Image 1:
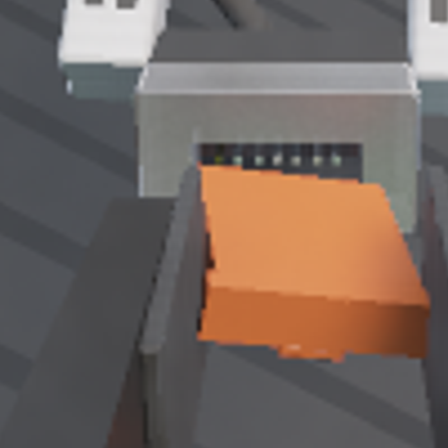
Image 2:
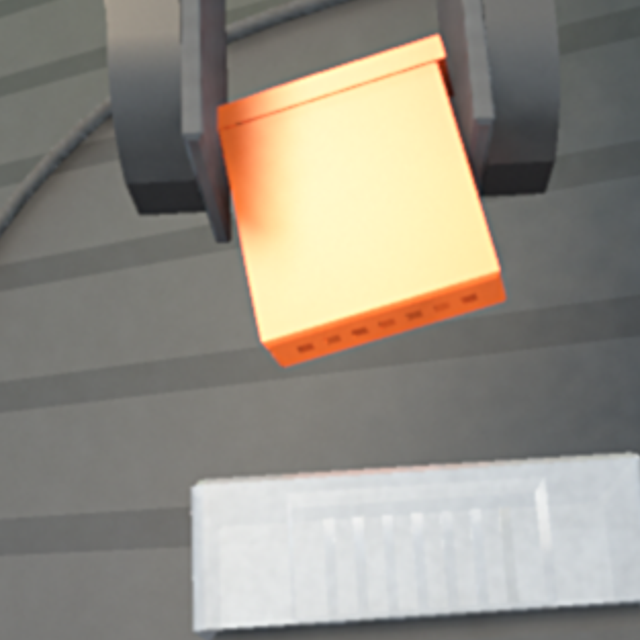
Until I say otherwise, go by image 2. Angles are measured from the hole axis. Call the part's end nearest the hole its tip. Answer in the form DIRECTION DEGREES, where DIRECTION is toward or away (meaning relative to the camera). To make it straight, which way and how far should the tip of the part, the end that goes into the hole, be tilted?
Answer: away 6
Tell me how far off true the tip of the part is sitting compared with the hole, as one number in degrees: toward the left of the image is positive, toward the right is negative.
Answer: -9°
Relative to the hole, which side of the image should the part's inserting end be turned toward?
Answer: Left
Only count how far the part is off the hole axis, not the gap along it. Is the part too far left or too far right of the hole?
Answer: left
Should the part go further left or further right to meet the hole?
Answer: right
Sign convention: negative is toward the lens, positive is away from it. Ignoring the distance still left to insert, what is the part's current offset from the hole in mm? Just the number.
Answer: -1.9
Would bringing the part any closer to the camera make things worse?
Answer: Yes
